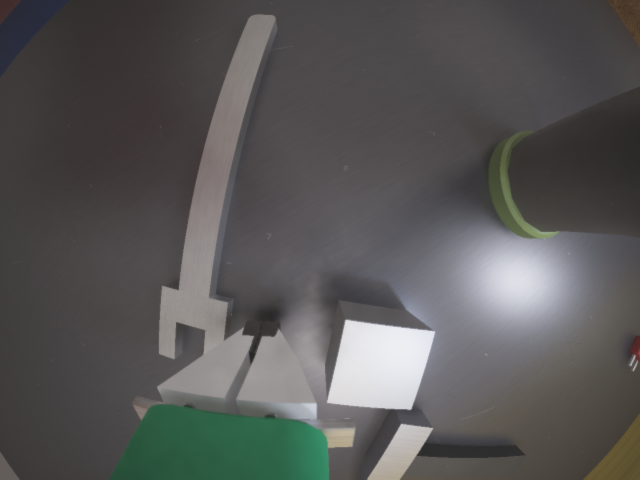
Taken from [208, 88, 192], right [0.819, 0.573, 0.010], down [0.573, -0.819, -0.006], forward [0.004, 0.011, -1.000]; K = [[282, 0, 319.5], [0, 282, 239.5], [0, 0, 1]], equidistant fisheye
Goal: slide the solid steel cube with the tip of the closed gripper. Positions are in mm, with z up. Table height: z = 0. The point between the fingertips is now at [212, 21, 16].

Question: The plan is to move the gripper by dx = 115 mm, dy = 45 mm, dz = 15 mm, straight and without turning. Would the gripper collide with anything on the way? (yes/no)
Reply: yes

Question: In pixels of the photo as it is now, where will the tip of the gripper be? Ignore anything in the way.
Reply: [446, 371]

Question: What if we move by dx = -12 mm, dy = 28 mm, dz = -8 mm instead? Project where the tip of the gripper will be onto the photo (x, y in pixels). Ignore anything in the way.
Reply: [274, 283]

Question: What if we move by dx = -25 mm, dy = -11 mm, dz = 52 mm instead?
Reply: [193, 347]

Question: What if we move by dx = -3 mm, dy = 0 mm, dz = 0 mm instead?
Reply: [260, 327]
